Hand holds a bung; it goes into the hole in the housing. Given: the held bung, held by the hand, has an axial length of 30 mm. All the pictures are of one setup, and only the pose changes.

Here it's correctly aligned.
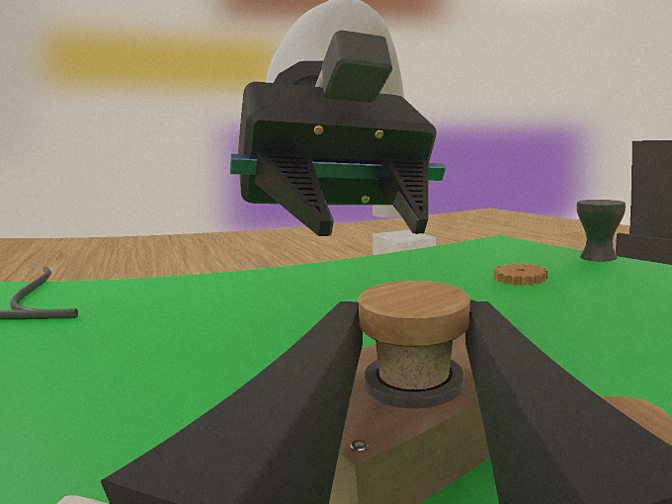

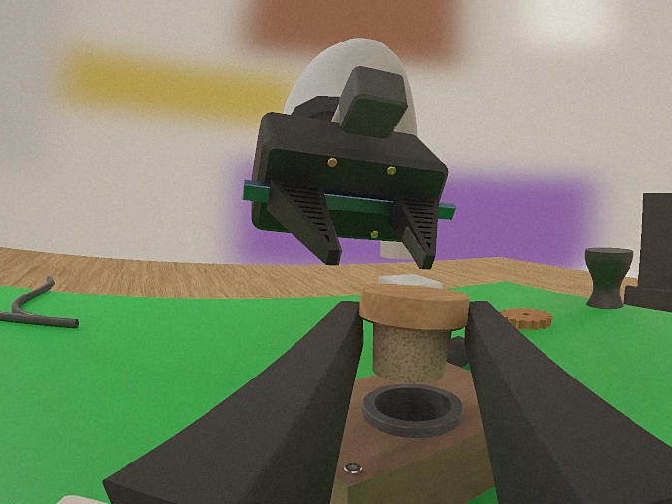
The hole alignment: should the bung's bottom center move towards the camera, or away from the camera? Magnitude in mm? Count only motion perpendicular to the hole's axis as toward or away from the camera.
0.1 mm towards
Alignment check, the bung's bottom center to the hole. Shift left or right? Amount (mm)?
2.4 mm right
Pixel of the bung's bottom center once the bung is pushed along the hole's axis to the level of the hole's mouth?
(405, 402)

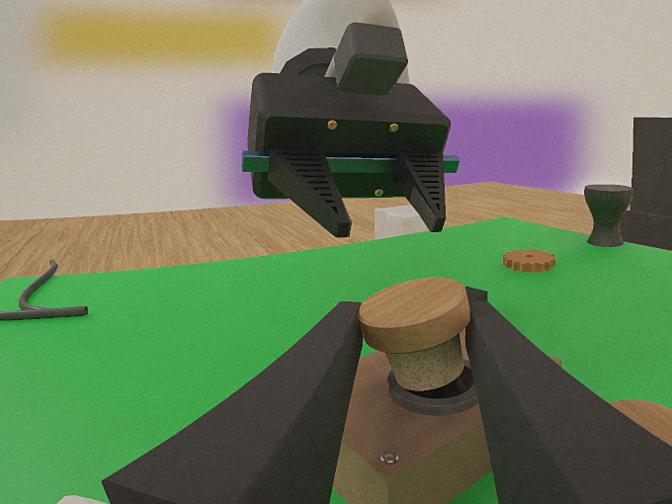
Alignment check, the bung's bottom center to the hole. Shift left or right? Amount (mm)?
2.5 mm right
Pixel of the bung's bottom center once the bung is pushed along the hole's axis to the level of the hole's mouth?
(429, 377)

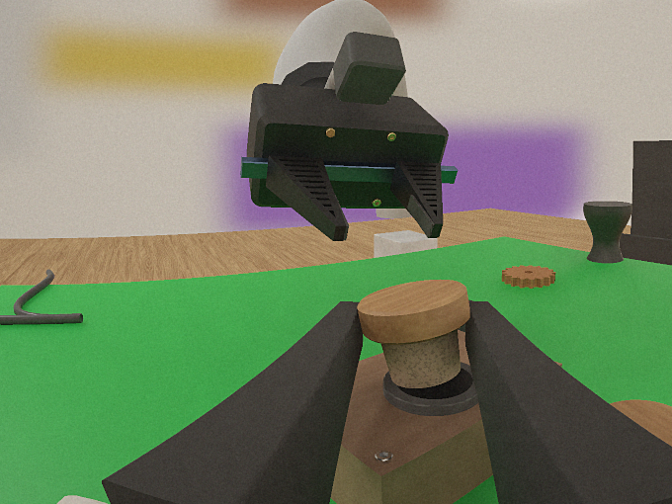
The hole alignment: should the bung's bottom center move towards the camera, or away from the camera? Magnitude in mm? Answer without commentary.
1.4 mm towards
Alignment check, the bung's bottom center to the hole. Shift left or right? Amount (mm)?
2.8 mm right
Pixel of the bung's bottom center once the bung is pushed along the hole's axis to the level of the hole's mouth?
(425, 377)

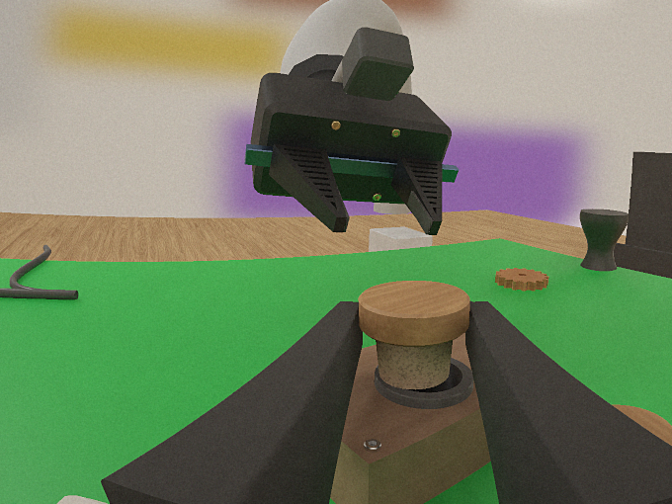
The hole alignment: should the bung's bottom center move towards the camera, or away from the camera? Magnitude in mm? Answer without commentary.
1.4 mm away
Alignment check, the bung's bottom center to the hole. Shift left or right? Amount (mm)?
3.7 mm right
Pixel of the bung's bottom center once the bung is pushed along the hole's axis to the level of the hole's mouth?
(414, 374)

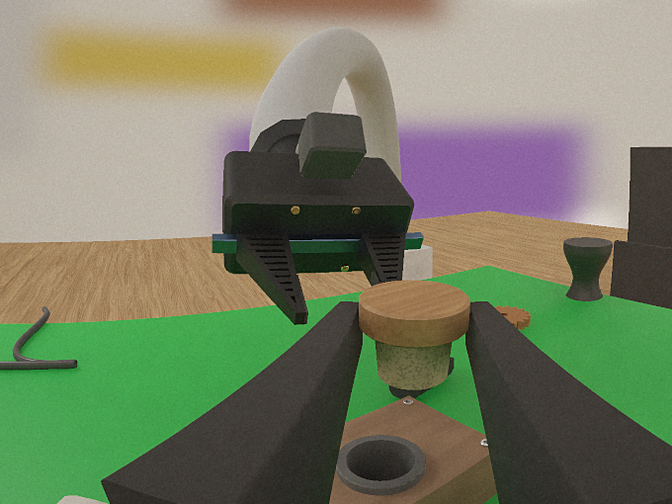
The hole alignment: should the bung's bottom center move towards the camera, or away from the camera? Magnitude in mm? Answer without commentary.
1.2 mm away
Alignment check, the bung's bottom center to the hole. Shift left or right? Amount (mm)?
12.5 mm left
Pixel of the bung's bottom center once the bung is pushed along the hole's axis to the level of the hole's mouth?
(412, 460)

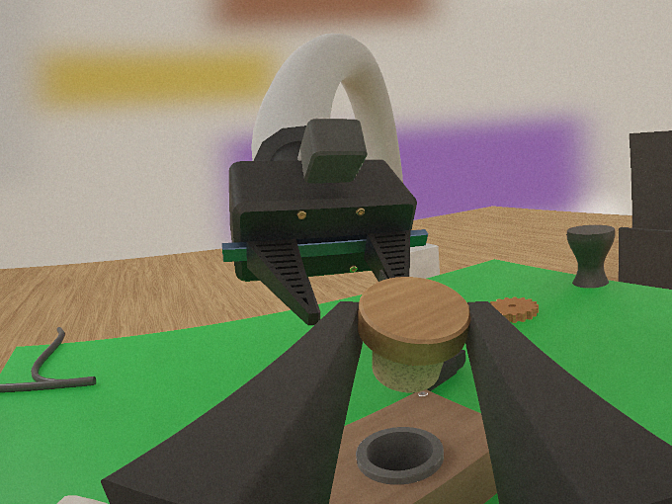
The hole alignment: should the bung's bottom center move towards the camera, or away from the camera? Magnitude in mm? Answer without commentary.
3.4 mm away
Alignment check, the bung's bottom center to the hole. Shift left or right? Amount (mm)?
5.3 mm left
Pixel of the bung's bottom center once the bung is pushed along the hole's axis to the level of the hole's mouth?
(413, 453)

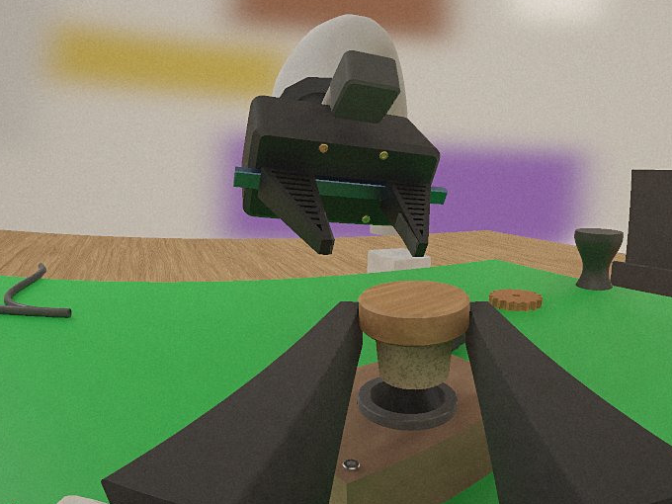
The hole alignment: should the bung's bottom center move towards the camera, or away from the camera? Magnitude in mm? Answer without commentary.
1.6 mm towards
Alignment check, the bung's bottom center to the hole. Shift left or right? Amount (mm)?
1.8 mm left
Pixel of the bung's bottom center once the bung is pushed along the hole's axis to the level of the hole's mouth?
(412, 393)
